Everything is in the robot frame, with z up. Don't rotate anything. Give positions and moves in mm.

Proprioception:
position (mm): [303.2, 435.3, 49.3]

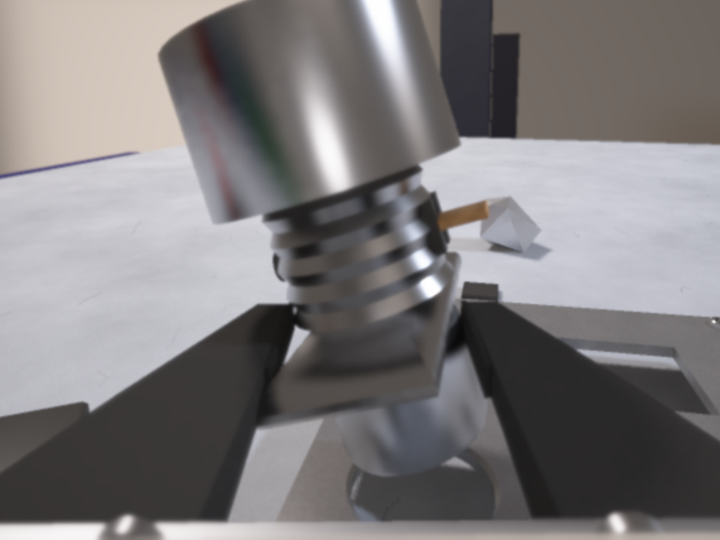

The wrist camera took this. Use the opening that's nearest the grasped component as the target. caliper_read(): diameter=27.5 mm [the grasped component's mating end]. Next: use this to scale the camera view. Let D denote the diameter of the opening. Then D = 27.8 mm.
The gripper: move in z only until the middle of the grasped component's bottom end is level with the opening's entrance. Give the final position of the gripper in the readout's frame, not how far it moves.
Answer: [303.2, 435.3, 36.0]
